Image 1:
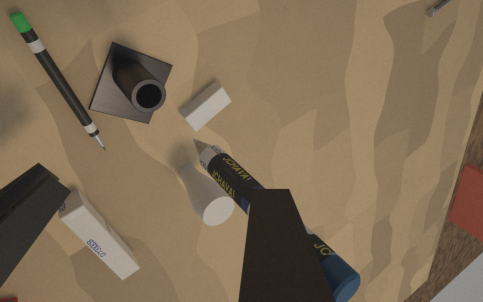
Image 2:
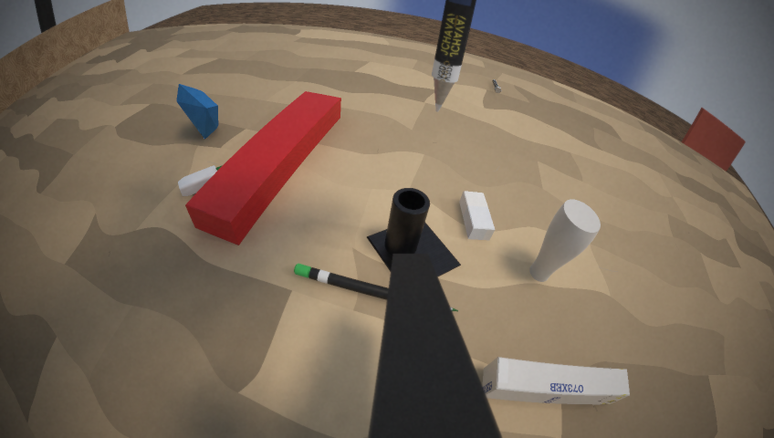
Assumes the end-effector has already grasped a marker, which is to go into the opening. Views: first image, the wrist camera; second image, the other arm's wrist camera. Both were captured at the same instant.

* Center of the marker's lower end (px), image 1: [194, 139]
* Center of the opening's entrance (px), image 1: [149, 96]
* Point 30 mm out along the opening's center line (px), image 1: [168, 116]
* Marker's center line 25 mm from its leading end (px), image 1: [219, 164]
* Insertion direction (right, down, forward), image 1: [-0.53, -0.47, 0.70]
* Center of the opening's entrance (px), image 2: [411, 199]
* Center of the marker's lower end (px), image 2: [437, 111]
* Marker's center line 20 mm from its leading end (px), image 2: [445, 72]
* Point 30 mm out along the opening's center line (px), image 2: [421, 157]
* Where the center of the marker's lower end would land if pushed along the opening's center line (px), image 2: [416, 198]
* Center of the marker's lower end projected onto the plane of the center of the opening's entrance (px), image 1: [153, 97]
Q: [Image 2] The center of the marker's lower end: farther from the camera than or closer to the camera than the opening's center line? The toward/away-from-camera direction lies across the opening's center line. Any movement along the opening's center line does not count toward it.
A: Farther
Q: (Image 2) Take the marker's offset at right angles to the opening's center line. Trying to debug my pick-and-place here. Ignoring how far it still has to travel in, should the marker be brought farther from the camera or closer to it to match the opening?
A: Closer
